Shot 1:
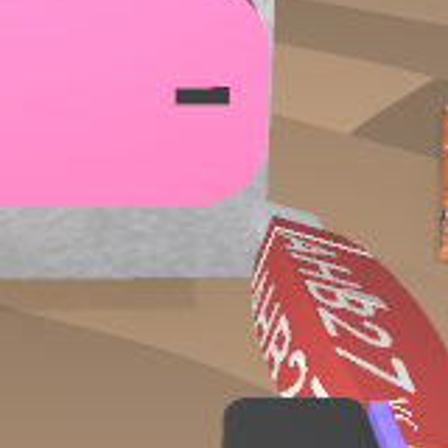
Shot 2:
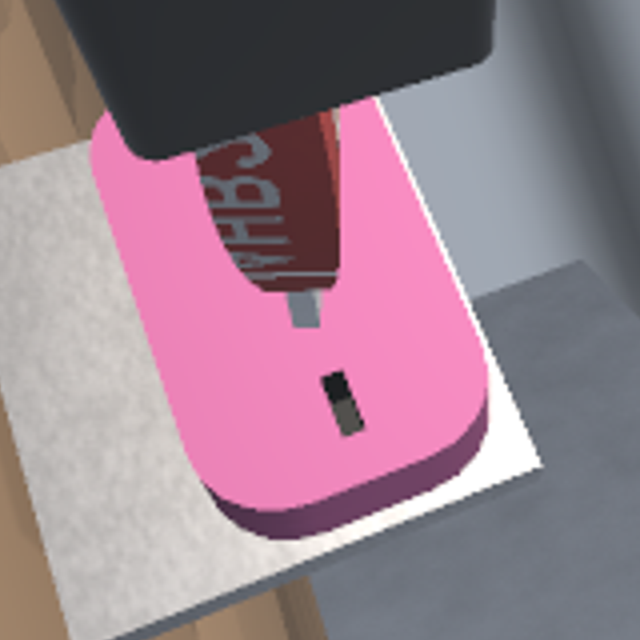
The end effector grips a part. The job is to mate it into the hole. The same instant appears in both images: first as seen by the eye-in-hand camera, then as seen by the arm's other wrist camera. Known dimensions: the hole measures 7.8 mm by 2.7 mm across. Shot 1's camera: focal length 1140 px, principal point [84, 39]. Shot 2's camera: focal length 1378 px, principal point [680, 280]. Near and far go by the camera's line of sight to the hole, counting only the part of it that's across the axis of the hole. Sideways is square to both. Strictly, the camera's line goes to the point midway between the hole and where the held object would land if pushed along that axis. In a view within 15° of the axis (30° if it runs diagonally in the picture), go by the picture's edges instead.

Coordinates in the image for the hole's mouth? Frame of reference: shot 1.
[201, 96]
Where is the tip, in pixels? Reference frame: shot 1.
[281, 214]
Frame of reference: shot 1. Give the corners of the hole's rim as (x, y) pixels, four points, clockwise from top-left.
[174, 87], [229, 87], [228, 105], [174, 105]
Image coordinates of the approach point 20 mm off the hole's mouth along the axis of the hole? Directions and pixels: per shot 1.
[217, 150]
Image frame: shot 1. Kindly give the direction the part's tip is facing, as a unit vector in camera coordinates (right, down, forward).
[-0.05, -0.26, 0.96]
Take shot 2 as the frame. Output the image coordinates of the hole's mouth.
[342, 403]
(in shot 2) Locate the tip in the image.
[307, 290]
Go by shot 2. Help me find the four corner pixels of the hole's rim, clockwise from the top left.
[319, 377], [342, 369], [366, 429], [342, 438]
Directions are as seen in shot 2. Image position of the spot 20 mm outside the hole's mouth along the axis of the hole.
[319, 326]
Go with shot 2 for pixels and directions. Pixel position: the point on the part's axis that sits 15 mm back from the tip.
[290, 206]
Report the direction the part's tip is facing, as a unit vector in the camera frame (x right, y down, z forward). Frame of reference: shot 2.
[-0.15, 0.43, 0.89]
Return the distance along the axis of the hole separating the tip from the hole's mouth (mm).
37.6
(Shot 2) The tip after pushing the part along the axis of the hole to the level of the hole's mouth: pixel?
[355, 446]
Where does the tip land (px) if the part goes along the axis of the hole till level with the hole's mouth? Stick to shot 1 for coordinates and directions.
[238, 98]
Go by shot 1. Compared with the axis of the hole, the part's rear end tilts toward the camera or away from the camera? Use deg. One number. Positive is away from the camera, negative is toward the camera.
-1
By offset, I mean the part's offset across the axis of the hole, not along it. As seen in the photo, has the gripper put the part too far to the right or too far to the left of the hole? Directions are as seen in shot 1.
It has put it too far to the right.
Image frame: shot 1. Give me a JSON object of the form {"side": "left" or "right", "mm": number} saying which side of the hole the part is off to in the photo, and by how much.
{"side": "right", "mm": 4.9}
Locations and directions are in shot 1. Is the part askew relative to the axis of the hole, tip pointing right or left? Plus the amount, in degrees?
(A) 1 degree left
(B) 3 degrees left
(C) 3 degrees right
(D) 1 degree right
B
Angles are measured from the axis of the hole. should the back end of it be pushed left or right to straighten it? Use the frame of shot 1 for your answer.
left
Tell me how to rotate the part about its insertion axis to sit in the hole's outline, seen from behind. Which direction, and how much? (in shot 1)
Counterclockwise, 19 degrees
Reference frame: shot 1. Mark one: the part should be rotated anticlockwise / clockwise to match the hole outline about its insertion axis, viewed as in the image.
anticlockwise
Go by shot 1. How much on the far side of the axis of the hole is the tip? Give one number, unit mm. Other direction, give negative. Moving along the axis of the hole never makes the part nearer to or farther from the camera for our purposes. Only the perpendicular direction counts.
2.0
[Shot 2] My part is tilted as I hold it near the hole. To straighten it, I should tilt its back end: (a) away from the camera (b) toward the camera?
a
